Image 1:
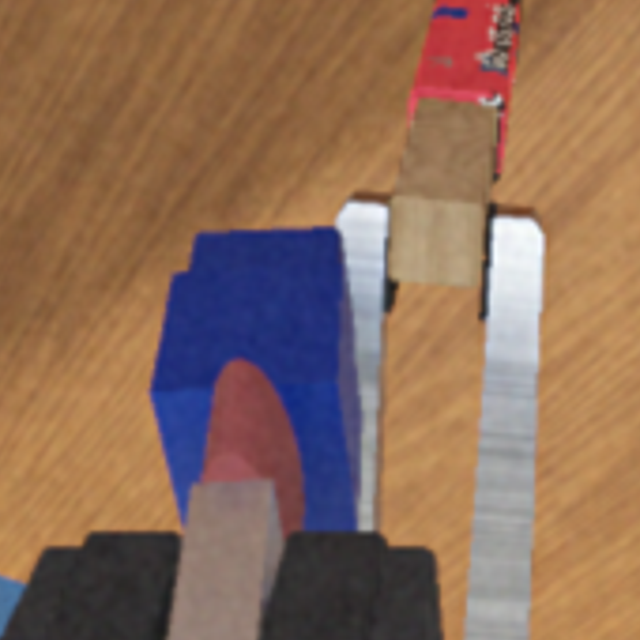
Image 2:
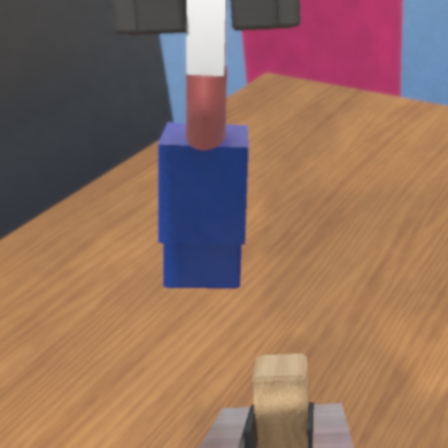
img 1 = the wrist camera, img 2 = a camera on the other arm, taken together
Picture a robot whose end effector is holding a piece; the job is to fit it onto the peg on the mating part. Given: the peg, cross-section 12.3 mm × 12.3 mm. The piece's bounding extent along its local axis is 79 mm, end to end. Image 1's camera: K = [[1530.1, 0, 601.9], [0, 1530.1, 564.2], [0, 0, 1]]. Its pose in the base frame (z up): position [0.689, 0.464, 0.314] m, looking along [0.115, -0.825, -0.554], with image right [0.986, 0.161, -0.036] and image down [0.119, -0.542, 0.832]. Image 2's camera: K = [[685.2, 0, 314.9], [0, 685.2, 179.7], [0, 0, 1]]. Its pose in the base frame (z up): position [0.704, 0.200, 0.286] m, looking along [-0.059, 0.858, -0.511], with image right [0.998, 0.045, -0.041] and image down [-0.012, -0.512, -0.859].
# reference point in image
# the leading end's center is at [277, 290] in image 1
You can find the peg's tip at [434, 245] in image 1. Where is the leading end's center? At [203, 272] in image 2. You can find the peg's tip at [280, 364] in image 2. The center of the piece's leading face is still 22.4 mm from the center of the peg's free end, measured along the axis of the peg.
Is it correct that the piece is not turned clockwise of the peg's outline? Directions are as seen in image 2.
Yes

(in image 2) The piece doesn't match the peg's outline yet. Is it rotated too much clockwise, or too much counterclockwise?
It's rotated too much counterclockwise.
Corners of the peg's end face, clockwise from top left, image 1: [395, 204], [477, 212], [472, 285], [393, 278]
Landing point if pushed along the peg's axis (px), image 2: [210, 361]

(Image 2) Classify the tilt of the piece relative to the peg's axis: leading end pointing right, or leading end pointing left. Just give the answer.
Left

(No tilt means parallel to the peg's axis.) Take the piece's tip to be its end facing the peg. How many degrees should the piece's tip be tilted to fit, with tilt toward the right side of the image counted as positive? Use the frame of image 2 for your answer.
5°
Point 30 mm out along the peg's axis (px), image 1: [412, 359]

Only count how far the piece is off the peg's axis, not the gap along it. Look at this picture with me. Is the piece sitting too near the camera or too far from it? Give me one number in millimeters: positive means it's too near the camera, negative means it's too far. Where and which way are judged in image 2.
-5.3 mm

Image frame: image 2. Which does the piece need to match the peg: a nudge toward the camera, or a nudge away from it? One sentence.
It needs a nudge toward the camera.

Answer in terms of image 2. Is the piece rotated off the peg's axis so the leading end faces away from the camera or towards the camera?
Away
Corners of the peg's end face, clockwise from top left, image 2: [259, 355], [303, 353], [302, 374], [255, 376]
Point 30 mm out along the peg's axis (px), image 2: [273, 242]

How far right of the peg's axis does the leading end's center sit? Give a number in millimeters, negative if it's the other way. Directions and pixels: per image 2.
-16.3

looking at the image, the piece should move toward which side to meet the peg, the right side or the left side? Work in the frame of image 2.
the right side
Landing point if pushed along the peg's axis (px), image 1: [306, 210]
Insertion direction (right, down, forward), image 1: [0.00, -0.61, 0.79]
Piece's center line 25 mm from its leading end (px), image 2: [205, 170]
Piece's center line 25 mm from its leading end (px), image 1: [264, 419]

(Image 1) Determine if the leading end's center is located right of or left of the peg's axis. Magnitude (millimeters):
17.2 mm left

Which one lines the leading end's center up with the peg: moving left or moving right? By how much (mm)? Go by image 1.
17.2 mm right
